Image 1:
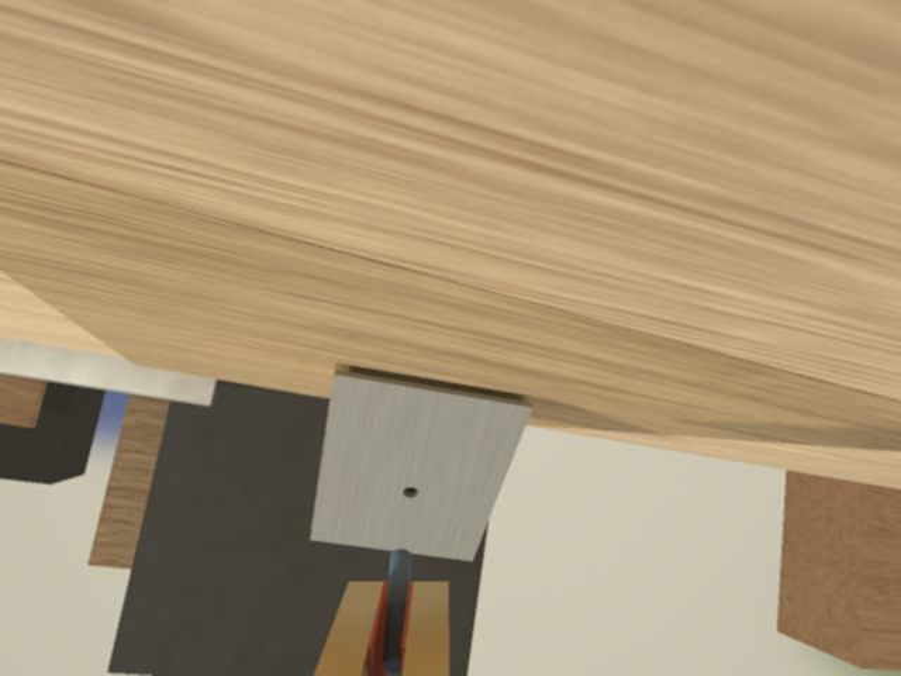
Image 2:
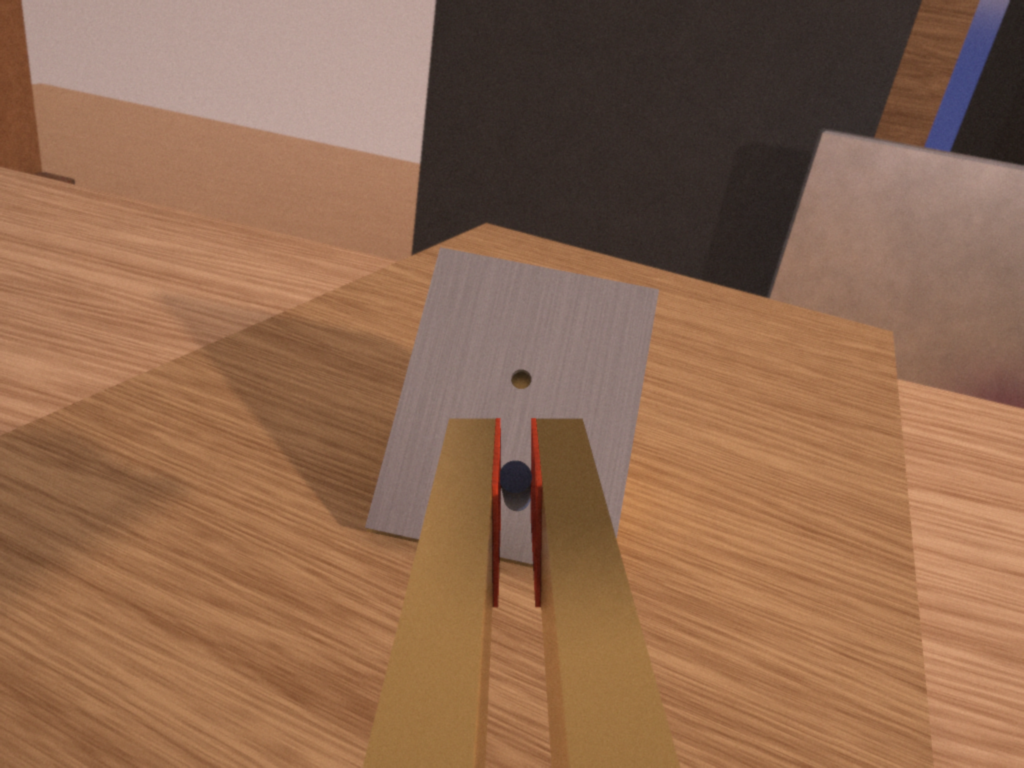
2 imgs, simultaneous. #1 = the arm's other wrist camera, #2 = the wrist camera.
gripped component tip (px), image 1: (401, 555)
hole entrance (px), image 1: (410, 492)
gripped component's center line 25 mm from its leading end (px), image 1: (395, 647)
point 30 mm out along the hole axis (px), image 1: (406, 559)
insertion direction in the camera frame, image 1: [-0.01, -0.57, 0.82]
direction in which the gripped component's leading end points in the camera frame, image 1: [-0.02, -0.53, 0.85]
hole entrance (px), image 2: (521, 379)
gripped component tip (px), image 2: (517, 497)
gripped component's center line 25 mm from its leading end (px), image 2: (515, 480)
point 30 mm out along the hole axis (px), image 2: (522, 343)
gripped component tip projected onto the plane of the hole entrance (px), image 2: (516, 532)
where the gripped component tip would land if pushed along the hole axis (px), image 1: (411, 404)

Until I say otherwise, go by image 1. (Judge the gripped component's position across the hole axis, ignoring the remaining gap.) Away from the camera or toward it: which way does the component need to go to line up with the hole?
away

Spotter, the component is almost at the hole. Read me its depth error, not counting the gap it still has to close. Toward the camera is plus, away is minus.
+45 mm

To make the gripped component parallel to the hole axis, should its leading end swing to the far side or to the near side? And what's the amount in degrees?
near side, 2°

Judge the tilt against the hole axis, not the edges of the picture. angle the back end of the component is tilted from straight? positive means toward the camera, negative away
+2°
